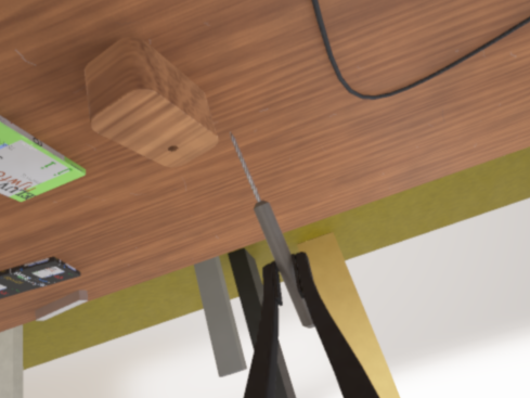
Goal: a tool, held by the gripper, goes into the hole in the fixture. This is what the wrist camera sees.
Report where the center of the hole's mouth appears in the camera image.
(172, 148)

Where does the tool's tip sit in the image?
(230, 131)

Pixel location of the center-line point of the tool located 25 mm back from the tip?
(250, 179)

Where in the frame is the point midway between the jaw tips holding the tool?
(284, 260)

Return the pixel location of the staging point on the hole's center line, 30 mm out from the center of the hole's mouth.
(185, 202)

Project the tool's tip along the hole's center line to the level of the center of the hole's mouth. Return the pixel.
(228, 127)

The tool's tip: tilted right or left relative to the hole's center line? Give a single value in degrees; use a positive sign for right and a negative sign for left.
-7

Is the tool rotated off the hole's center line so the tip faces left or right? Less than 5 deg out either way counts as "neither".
left

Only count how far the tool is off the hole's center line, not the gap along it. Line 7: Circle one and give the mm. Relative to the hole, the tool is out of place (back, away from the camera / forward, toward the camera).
Forward, toward the camera, 5.4 mm

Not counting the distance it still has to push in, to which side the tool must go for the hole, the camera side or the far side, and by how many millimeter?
To the far side, 5.4 mm.

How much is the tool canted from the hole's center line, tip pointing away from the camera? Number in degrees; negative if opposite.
-20

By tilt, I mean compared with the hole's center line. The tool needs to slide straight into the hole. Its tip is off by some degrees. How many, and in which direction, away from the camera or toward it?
20 degrees, toward the camera.
